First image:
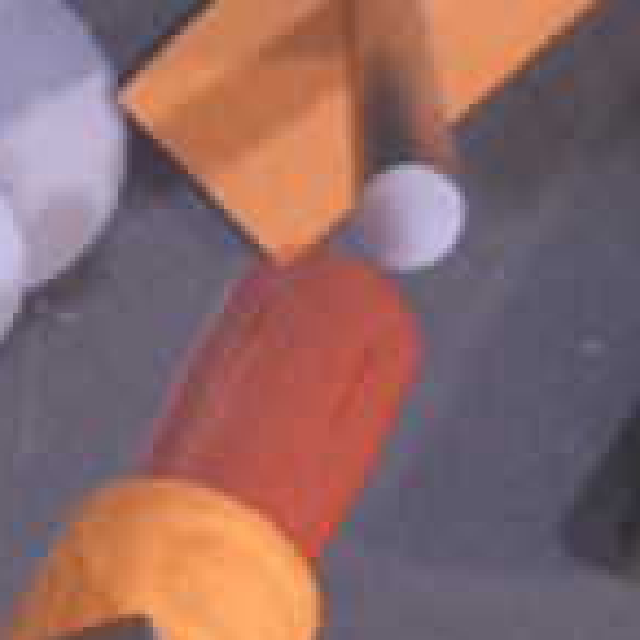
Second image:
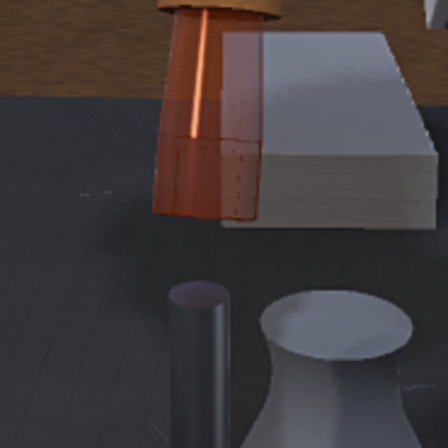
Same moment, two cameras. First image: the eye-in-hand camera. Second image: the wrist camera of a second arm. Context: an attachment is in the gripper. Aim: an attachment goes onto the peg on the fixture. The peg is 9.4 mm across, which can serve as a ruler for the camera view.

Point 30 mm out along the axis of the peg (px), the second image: [199, 106]
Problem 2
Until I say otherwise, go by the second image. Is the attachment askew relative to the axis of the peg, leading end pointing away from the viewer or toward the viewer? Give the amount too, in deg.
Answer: Toward, 19.9°
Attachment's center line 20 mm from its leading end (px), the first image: [241, 476]
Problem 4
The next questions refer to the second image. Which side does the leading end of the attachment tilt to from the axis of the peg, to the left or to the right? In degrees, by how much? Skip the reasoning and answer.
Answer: Left, 4.2°
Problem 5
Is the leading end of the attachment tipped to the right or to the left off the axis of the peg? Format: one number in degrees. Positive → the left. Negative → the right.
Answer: 4.2
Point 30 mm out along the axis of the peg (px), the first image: [423, 376]
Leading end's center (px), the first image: [318, 328]
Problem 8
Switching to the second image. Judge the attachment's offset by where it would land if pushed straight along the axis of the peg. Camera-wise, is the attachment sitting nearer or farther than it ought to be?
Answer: farther
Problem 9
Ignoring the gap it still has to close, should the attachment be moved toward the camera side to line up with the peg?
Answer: Yes
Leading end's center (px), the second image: [204, 216]
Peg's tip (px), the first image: [407, 218]
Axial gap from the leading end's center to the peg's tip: 8.6 mm
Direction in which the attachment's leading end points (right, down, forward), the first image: [0.38, -0.70, 0.61]
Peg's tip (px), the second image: [199, 294]
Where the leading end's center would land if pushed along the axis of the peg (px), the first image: [318, 286]
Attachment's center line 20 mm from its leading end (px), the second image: [213, 90]
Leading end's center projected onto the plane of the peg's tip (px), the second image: [204, 267]
